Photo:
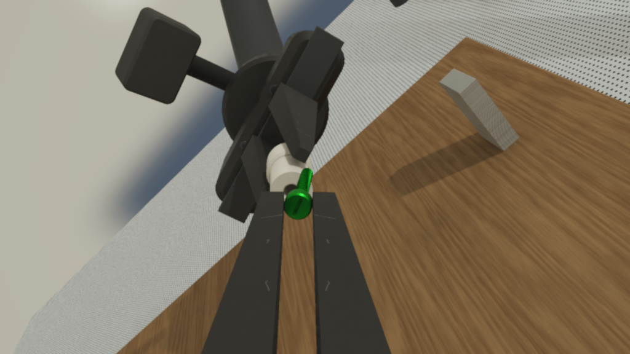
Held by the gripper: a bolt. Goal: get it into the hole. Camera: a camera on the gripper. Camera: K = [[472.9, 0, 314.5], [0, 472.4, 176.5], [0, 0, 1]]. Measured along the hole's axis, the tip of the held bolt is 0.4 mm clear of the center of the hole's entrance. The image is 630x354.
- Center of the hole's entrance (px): (291,192)
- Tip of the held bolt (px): (307,173)
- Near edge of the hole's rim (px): (290,184)
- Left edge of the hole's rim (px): (283,193)
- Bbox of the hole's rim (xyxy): [283, 184, 299, 199]
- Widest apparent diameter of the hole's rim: 16 px
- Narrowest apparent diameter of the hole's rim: 15 px
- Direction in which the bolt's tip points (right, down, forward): [0.07, -0.30, 0.95]
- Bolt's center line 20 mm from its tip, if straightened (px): (311,194)
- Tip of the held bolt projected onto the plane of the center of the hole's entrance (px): (307,172)
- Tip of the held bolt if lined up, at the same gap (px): (291,192)
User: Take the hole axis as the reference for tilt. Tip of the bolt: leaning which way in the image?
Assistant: Right
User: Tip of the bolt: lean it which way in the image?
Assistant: Left
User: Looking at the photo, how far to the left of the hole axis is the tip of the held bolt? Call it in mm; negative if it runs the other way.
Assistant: -6.0
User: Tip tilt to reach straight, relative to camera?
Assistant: 2° toward the camera.
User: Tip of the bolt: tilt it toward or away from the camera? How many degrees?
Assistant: Toward, 2°
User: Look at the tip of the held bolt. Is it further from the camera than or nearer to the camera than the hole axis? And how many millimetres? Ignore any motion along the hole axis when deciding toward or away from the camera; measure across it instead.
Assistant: 5.8 mm nearer
